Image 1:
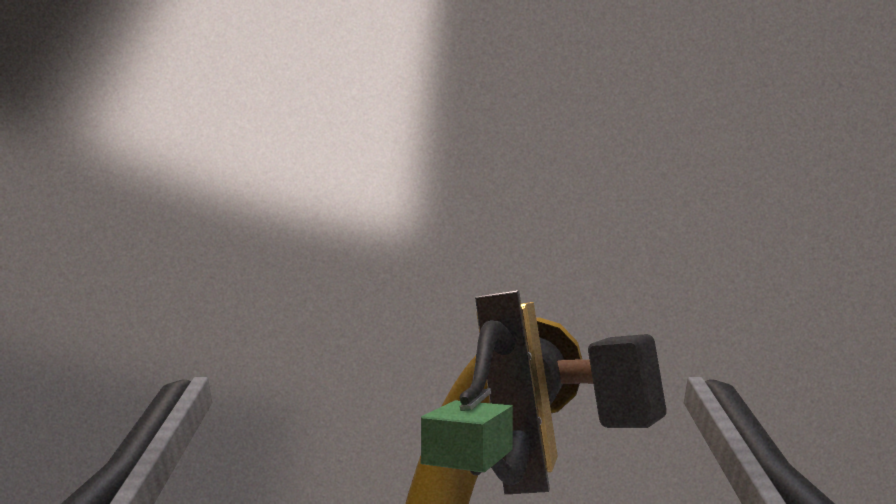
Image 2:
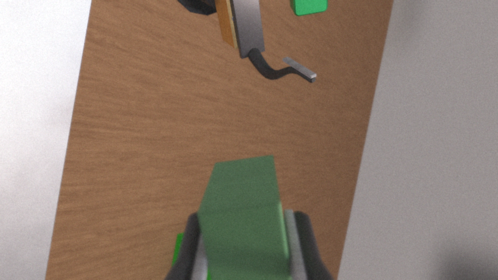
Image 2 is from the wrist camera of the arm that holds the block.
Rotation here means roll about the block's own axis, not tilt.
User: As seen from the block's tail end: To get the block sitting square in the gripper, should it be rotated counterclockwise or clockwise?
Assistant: clockwise
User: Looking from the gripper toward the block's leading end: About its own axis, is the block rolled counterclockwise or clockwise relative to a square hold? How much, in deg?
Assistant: counterclockwise, 9°
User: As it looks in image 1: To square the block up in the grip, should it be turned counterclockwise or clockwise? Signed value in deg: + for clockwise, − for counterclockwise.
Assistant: -9
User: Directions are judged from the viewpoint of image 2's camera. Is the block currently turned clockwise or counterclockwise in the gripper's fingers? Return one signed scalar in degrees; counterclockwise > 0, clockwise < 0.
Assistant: +9
